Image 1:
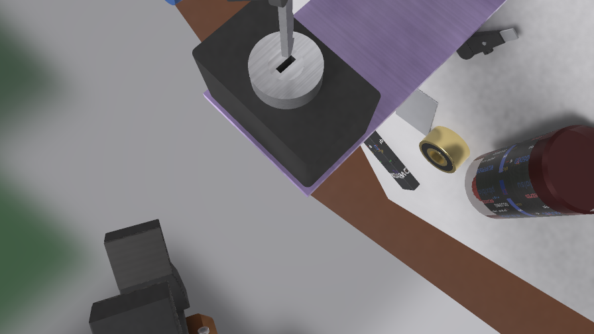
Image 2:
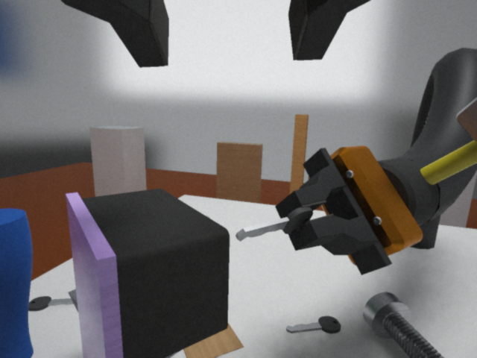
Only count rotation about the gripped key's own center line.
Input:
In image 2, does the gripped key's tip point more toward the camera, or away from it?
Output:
Toward
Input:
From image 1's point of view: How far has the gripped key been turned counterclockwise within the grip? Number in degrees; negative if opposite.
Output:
-18
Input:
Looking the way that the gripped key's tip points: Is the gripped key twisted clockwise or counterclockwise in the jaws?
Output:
Clockwise
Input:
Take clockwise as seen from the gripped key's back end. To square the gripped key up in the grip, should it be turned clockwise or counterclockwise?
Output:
Counterclockwise
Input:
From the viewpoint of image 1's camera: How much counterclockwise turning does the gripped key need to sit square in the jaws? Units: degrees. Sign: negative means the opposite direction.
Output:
18
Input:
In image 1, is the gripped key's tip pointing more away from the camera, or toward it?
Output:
Away
